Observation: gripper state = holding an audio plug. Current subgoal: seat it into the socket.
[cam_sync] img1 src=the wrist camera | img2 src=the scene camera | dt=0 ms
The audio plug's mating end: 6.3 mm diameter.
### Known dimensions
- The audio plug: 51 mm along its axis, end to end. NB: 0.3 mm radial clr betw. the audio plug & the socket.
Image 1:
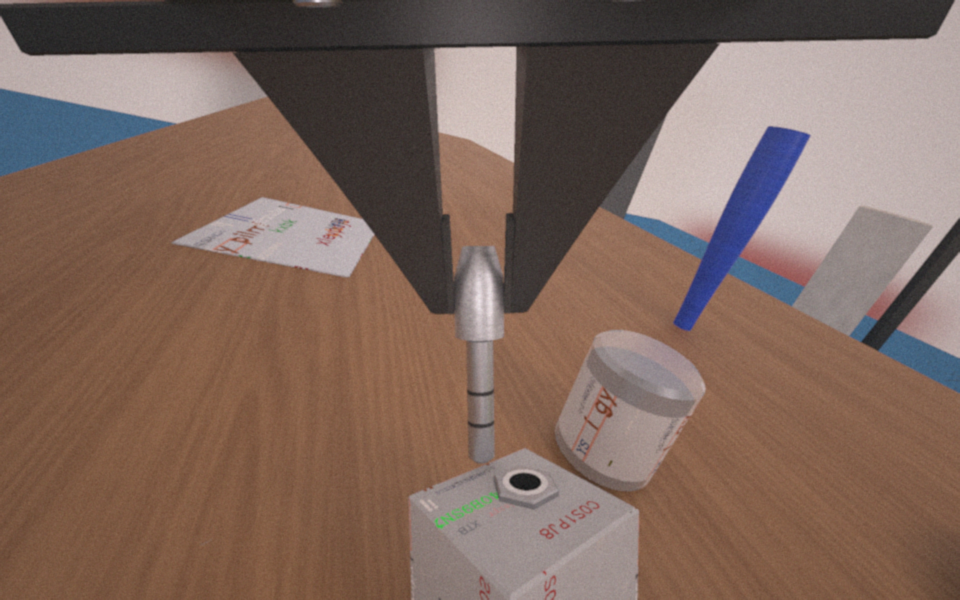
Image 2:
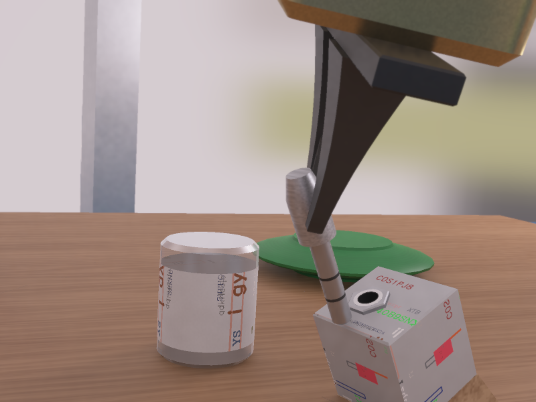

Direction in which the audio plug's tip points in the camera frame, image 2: [0.29, 0.89, 0.36]
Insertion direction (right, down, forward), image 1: [0.02, 1.00, 0.09]
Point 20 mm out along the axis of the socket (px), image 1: [524, 391]
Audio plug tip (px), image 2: [342, 320]
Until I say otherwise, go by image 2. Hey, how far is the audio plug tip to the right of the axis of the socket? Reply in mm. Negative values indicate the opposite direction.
-9.6
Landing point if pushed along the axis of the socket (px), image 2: [342, 321]
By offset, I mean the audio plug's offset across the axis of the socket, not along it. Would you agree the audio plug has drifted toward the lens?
Yes
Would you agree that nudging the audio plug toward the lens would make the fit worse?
Yes
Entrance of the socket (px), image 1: [525, 481]
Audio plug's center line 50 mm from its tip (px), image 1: [478, 249]
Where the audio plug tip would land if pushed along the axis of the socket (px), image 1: [481, 459]
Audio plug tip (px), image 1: [481, 458]
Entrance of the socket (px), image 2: [367, 297]
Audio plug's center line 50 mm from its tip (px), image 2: [299, 175]
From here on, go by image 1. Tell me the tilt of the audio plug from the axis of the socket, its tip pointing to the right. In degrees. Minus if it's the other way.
0
